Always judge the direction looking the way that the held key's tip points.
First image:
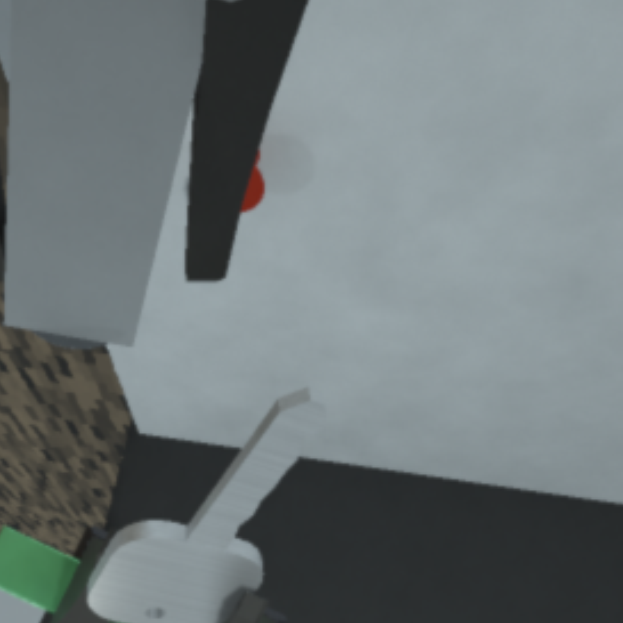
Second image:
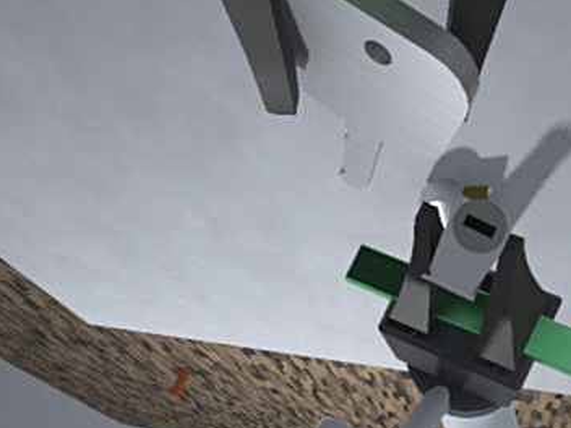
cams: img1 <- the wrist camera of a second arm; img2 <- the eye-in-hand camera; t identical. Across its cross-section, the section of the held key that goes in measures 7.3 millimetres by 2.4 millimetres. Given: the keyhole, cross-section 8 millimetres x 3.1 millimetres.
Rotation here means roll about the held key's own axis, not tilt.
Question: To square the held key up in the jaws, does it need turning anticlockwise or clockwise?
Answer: anticlockwise
